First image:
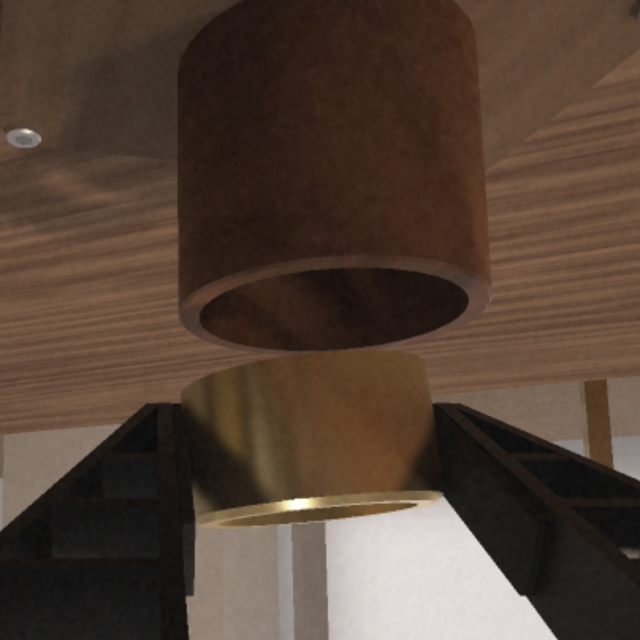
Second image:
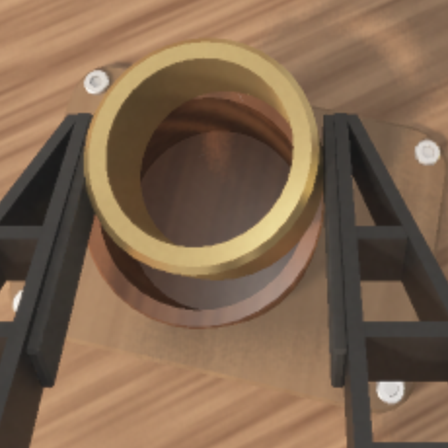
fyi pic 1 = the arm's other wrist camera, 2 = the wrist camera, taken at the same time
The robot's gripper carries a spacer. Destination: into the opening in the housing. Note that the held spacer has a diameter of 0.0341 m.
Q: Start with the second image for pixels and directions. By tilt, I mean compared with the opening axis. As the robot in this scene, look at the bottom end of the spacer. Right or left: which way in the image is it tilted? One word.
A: right

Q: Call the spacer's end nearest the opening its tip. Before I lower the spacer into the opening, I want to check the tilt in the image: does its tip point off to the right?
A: Yes

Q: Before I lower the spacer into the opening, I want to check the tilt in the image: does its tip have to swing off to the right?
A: No

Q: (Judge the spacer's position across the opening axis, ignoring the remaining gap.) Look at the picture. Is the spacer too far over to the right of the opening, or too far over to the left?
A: right

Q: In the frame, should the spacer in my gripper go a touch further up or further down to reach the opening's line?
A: down

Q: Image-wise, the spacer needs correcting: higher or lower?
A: Lower
